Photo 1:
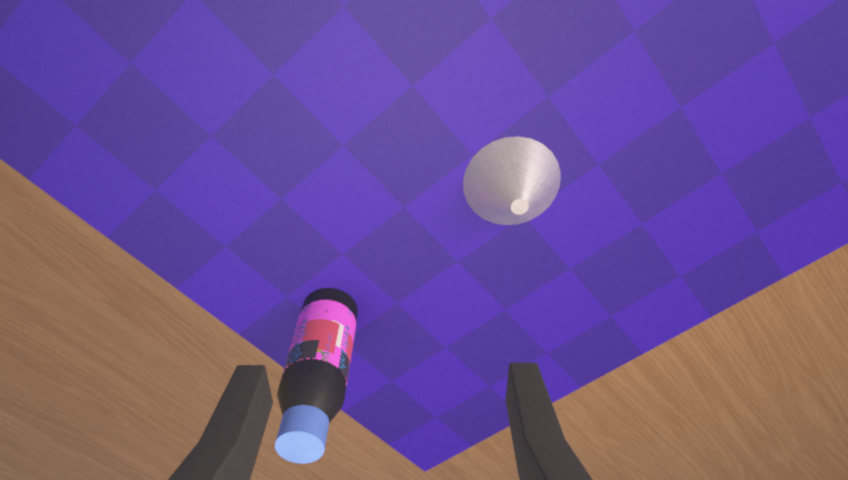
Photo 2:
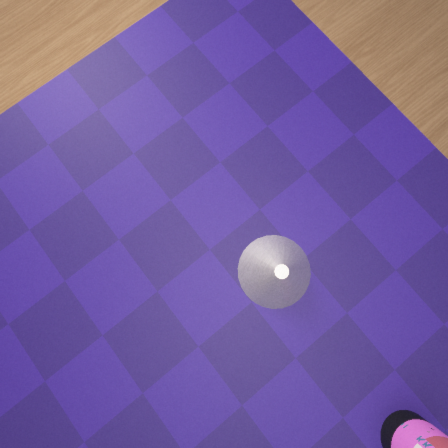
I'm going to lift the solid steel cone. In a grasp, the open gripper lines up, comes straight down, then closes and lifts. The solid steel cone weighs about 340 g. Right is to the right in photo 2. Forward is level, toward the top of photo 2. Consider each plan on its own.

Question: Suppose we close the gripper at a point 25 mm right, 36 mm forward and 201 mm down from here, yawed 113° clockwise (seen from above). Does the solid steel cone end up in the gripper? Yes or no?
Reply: No

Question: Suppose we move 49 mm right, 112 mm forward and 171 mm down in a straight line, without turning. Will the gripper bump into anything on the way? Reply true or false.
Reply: false
